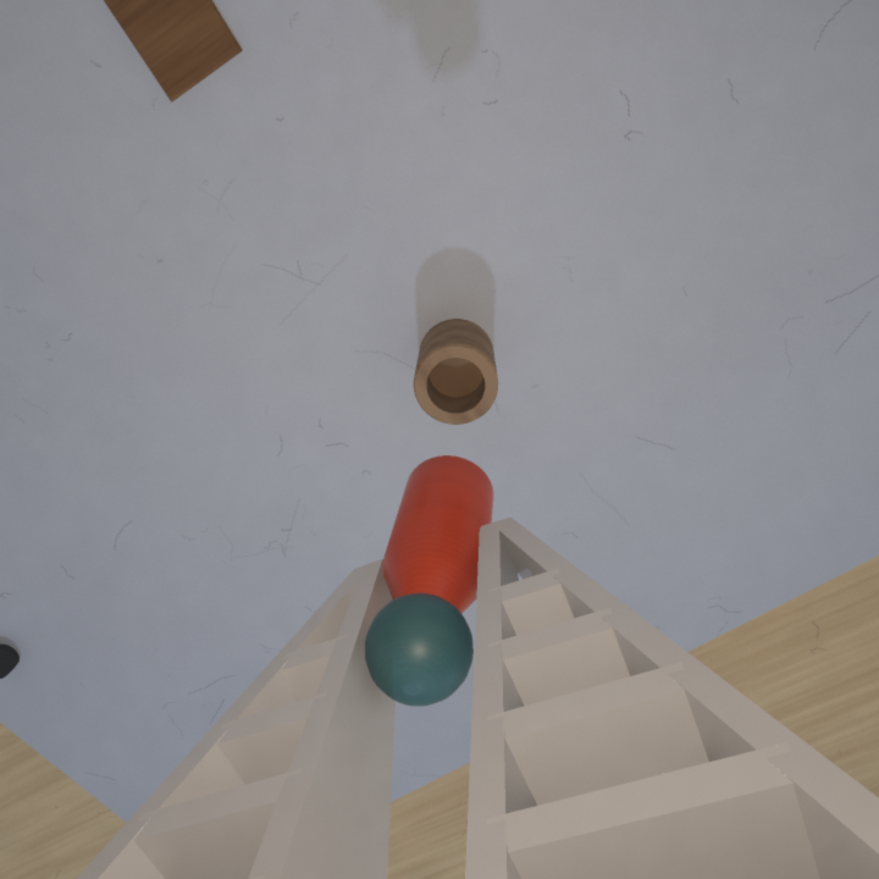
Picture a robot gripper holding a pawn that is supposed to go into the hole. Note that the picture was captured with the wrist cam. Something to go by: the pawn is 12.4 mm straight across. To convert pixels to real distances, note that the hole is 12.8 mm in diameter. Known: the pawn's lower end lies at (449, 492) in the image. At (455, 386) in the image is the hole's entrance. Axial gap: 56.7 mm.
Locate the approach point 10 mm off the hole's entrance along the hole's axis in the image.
(455, 402)

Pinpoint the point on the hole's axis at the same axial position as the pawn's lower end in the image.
(453, 517)

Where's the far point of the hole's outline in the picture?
(455, 413)

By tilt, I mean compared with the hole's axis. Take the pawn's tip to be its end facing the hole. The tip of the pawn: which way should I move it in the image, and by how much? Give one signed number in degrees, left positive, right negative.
5.0°

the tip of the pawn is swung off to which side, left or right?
right

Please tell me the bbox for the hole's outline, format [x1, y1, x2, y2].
[426, 357, 485, 413]

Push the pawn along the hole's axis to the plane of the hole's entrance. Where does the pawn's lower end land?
(453, 368)

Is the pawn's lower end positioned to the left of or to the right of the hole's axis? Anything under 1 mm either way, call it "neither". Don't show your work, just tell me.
neither

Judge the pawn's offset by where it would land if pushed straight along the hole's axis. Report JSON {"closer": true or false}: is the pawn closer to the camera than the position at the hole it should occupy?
{"closer": true}

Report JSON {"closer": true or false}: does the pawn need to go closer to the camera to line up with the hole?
{"closer": false}

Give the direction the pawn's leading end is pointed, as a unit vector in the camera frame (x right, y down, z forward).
[0.12, -0.46, 0.88]

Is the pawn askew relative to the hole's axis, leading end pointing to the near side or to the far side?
Near side

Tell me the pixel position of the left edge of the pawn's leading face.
(409, 489)

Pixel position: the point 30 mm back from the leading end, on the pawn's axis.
(420, 644)
